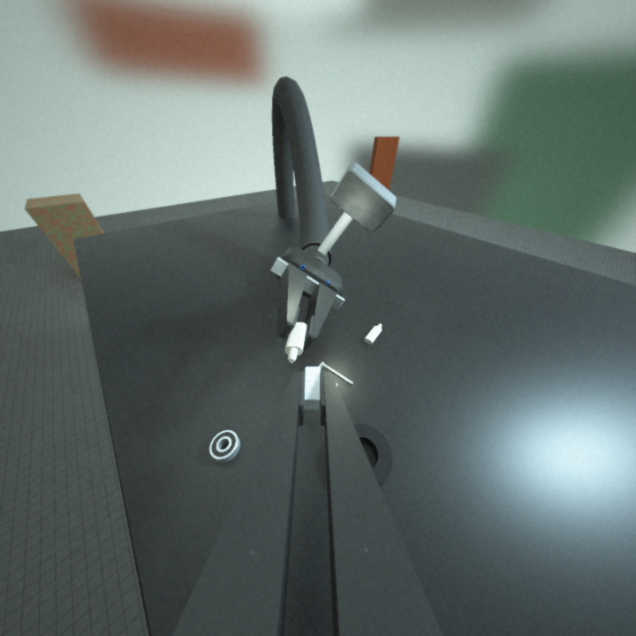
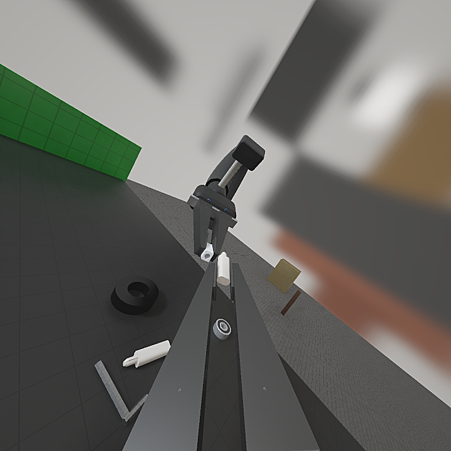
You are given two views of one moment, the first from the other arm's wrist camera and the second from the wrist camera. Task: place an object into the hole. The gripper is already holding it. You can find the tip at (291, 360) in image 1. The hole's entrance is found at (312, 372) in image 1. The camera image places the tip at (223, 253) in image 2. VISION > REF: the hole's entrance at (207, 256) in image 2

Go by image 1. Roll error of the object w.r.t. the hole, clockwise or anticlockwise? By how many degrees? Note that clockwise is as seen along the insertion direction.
Hard to tell from this view: probably between 19 deg clockwise and 24 deg anticlockwise. A closer look or another angle would help.
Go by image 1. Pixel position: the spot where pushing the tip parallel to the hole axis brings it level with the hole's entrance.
(291, 361)
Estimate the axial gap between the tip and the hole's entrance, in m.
0.0008 m
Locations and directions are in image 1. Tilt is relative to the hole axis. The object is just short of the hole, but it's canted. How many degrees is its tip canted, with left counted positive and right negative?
+4°
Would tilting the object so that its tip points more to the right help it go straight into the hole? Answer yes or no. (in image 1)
yes
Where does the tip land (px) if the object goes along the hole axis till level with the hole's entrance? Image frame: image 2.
(223, 252)
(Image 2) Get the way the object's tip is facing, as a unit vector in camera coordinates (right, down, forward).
[-0.02, -0.41, 0.91]
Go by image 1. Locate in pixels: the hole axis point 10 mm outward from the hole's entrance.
(312, 360)
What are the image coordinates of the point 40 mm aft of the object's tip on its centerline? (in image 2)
(223, 279)
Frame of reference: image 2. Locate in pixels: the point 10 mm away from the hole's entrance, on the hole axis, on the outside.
(207, 260)
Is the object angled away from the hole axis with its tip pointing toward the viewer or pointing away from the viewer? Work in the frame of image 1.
Toward
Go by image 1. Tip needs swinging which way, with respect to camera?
Away from the camera.
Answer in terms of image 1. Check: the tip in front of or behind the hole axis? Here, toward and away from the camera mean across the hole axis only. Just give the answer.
In front
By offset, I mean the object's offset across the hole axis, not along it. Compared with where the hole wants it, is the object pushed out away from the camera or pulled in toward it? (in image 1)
Pulled in
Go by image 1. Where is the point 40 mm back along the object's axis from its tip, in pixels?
(298, 327)
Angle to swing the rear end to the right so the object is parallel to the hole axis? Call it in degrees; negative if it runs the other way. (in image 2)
+10
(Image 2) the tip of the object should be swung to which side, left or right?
left
